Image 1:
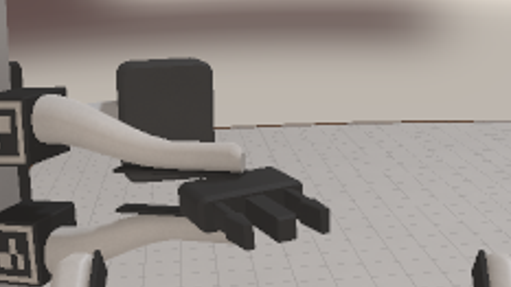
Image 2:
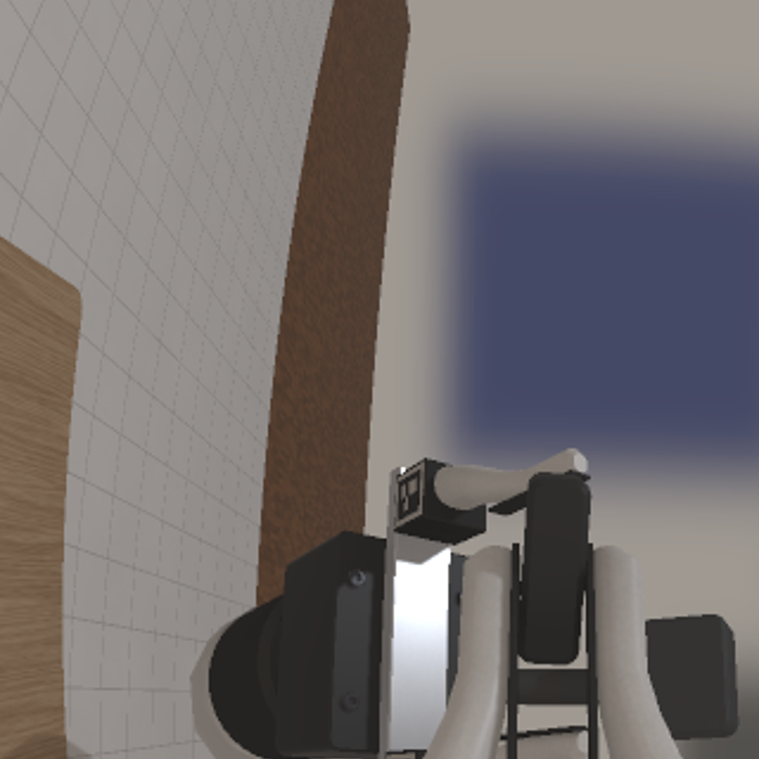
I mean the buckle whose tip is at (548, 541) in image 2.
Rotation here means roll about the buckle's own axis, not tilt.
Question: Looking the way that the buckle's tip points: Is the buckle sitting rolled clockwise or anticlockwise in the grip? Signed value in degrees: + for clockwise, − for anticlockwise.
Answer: +4.0
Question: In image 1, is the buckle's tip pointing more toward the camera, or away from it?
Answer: toward
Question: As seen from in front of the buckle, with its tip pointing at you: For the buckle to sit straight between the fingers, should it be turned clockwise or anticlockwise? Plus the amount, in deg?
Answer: 4.0 degrees clockwise
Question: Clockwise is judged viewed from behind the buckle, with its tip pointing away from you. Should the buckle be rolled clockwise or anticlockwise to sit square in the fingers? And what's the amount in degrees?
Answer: 4.0 degrees anticlockwise
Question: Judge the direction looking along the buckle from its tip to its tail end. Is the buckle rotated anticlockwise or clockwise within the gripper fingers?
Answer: anticlockwise
